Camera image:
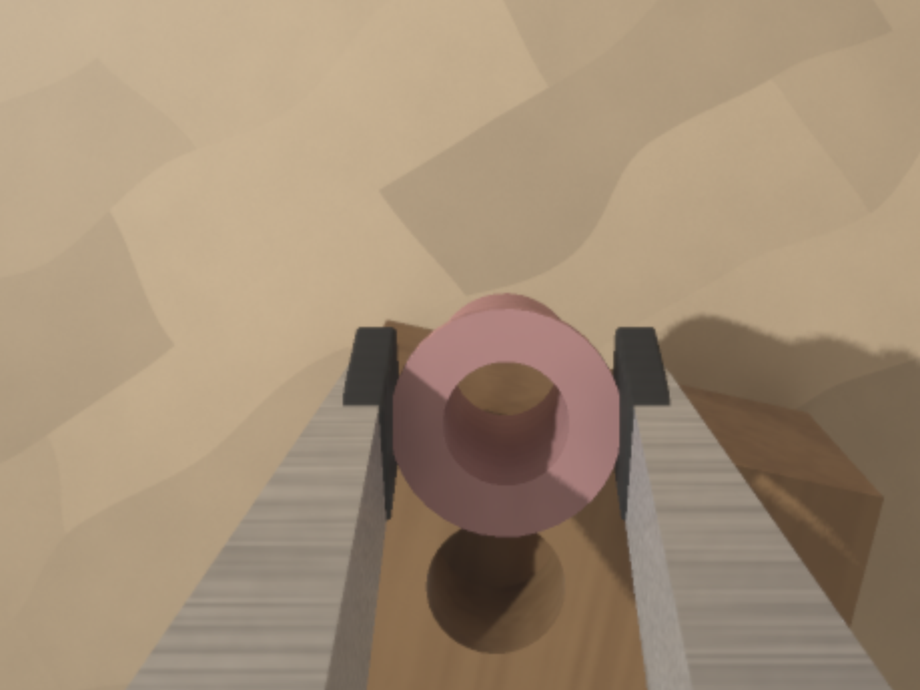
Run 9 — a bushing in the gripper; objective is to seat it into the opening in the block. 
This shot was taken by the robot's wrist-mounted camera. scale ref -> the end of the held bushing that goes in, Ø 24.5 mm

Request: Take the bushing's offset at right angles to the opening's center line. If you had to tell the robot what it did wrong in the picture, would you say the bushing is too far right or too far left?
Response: I'd say it's too far right.
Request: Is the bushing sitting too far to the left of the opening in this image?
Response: No
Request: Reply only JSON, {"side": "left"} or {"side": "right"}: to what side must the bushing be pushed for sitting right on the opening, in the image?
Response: {"side": "left"}
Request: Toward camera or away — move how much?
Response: 42.7 mm away from the camera.
